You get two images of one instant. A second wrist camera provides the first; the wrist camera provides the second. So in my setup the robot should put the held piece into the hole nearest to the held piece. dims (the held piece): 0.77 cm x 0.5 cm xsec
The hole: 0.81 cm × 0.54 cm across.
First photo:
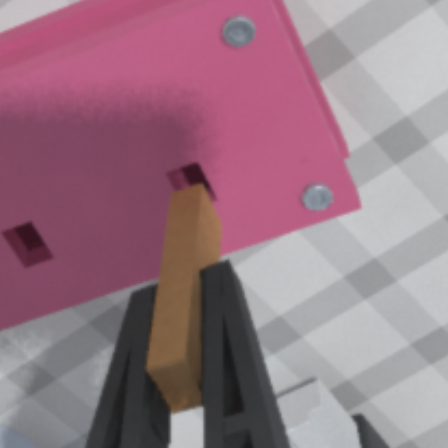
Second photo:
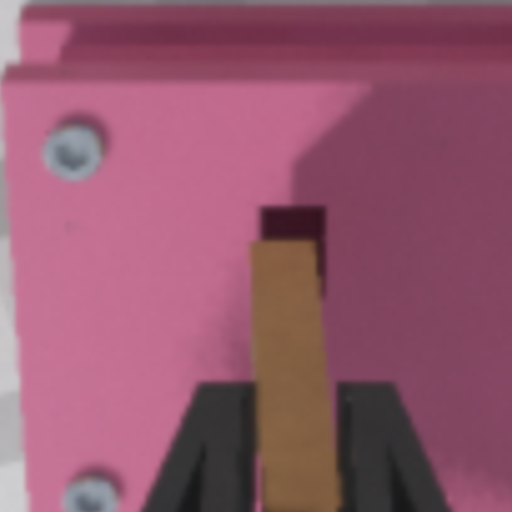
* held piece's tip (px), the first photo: (196, 207)
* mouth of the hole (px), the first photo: (192, 186)
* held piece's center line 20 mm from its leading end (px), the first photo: (187, 296)
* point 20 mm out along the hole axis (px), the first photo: (192, 276)
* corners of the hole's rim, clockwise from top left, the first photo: (165, 173), (197, 161), (218, 200), (186, 211)
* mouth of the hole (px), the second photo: (291, 251)
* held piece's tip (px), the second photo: (281, 282)
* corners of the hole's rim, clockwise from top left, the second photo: (257, 205), (325, 205), (325, 297), (258, 297)
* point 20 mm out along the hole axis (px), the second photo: (291, 367)
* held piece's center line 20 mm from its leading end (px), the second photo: (292, 421)
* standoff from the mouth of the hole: 5 mm
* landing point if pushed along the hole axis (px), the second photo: (281, 253)
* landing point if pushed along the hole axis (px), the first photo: (196, 184)
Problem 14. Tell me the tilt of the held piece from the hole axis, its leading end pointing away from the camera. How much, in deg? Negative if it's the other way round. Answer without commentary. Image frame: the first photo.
3
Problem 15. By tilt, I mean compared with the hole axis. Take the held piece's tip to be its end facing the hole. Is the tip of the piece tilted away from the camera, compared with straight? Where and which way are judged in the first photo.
Yes
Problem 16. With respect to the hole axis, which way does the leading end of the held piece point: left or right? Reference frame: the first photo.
right
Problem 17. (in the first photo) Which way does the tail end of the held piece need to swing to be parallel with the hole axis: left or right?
right
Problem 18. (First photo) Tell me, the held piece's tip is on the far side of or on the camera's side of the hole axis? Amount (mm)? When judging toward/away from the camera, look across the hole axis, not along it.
0 mm
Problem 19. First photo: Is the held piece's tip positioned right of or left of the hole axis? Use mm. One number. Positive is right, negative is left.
1
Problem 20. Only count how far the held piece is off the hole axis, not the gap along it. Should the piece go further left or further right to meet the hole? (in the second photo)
right
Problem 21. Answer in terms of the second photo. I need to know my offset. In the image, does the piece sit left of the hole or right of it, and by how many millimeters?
Left of it, 1 mm
